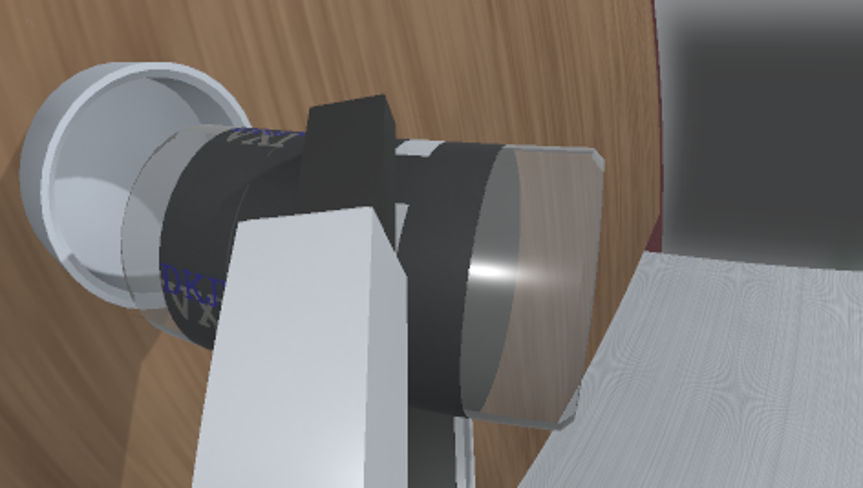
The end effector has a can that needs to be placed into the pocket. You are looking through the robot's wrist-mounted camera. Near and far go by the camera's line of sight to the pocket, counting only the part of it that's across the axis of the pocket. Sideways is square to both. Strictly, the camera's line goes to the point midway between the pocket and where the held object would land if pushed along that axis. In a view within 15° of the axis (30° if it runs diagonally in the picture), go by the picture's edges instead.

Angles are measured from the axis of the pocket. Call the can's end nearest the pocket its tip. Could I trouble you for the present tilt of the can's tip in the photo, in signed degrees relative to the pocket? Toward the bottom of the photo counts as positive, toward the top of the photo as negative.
+8°
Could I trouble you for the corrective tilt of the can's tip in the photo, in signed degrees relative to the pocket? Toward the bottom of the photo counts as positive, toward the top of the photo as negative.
-8°
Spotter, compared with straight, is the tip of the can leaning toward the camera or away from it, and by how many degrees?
Toward the camera, 15°
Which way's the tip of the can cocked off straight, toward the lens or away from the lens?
Toward
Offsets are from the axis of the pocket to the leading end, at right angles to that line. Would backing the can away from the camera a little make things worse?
Yes
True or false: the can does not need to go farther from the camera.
True
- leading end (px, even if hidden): (196, 230)
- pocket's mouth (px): (162, 189)
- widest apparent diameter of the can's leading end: 195 px
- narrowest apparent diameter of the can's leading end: 129 px
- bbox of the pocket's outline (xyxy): [56, 77, 250, 295]
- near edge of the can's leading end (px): (129, 198)
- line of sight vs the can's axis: 50°
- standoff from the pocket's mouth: 14.3 mm
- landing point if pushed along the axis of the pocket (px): (168, 217)
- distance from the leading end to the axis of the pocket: 7.9 mm
